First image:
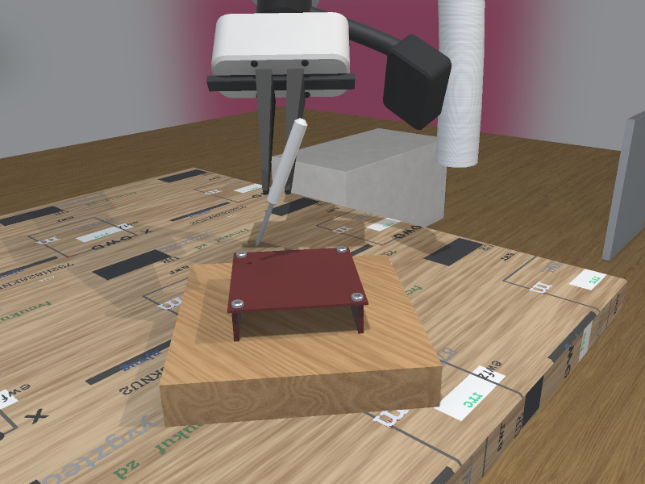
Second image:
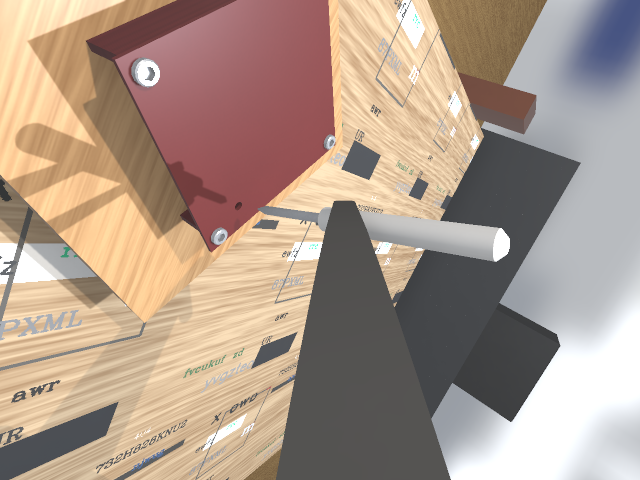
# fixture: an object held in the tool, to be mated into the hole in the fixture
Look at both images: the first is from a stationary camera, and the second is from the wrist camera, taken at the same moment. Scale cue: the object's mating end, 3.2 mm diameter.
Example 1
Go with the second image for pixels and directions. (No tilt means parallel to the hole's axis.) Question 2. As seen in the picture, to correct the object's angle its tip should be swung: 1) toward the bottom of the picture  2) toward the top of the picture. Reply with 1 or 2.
2
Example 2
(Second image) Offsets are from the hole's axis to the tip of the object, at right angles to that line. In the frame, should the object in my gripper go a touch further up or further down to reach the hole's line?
down
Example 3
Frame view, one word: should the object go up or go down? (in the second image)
down
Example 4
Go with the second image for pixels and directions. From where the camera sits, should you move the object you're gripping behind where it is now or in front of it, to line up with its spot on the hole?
Behind
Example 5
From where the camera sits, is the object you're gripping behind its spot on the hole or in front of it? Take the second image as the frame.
In front
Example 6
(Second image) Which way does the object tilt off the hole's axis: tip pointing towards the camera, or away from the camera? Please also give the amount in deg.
16.4° away
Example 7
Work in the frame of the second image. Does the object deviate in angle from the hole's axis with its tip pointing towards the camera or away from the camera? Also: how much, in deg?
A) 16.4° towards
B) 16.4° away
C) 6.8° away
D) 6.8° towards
B
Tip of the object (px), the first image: [256, 246]
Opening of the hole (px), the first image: [249, 263]
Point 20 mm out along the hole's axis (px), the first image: [247, 234]
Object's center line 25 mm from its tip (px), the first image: [268, 213]
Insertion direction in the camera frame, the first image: [0.02, 0.93, 0.38]
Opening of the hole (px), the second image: [238, 206]
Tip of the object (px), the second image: [257, 208]
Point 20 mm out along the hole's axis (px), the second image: [274, 228]
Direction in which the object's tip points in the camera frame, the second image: [-0.76, -0.14, 0.63]
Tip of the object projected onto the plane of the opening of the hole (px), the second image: [236, 196]
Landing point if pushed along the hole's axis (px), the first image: [257, 263]
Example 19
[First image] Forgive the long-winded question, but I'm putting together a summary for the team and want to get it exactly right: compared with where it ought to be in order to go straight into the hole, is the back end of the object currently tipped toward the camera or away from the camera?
Toward
